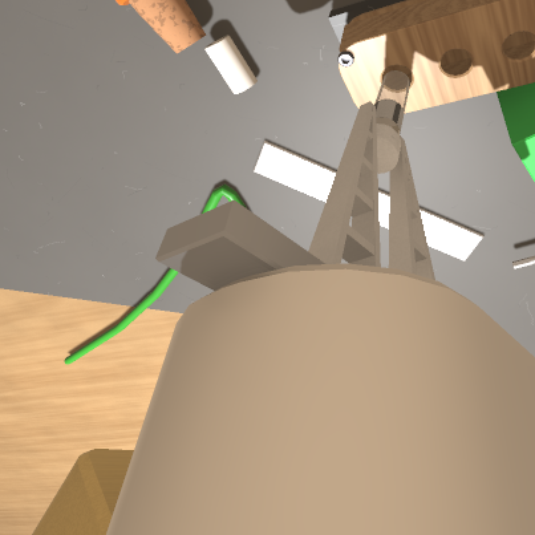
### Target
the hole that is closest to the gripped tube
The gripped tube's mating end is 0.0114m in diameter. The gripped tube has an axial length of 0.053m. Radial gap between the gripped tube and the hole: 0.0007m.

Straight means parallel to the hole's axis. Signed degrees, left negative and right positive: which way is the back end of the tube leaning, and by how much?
-6°
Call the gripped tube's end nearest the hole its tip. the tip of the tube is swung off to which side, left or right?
right
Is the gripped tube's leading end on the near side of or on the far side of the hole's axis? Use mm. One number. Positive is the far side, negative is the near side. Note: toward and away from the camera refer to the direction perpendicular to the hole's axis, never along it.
-0.1
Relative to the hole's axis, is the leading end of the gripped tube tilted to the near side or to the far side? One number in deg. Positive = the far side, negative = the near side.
+9
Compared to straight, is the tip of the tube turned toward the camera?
No
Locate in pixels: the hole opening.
(397, 78)
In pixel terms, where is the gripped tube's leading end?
(396, 82)
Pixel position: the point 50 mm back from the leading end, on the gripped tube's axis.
(377, 151)
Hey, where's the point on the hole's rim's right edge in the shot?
(412, 79)
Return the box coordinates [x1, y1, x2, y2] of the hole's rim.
[381, 66, 412, 91]
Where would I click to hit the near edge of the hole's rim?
(397, 66)
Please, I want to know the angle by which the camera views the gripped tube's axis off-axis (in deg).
27 degrees
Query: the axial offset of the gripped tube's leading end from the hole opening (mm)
2.5 mm
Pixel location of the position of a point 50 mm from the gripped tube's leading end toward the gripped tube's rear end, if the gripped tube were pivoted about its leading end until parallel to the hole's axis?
(394, 171)
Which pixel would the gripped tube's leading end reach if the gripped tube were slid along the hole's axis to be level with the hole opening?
(396, 78)
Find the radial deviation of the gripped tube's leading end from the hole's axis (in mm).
0.2 mm
